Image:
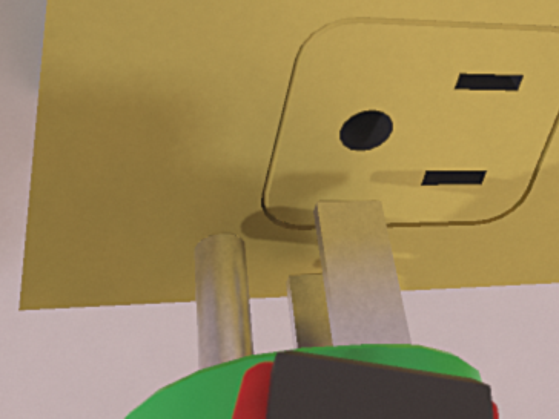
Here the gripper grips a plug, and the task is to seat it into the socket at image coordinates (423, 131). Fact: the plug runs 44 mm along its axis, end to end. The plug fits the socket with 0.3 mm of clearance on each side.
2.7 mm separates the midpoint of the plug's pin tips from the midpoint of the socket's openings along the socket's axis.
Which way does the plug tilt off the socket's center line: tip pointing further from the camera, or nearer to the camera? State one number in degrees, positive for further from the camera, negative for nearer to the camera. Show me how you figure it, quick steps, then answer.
Tip at (280, 241)
10 mm back along its center line: (292, 346)
If it were straight, that would be at (296, 335)
The difference has a component of 9.8 px further from the camera
At about 6.92 px/mm, that's 9.8 / 6.92 = 1.4 mm
Its back end leans asin(1.4 / 10) = 8° that way, so its tip points nearer to the camera
Answer: -8
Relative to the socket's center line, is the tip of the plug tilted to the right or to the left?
Right
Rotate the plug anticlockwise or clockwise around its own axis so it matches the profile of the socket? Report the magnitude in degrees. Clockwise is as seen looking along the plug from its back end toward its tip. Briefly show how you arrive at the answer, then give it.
Across its tip, its midline runs from (194, 243) to (361, 239)
Matched to the socket, that would run from (195, 243) to (360, 239)
So it's rolled about 0°
Answer: 0 degrees
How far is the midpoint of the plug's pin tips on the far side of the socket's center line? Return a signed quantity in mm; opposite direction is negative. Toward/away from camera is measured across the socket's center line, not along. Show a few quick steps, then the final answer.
Tip at (280, 241), socket at (423, 131)
Gap along the axis ≈ 2.7 mm
Pushed straight in, it lands at (276, 219)
Its miss has a component of 40.4 px further from the camera
Scale that way ≈ 6.99 px/mm
Offset = 40.4 / 6.99 = 5.8 mm
Answer: 5.8
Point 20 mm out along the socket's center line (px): (493, 312)
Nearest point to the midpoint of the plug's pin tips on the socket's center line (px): (431, 151)
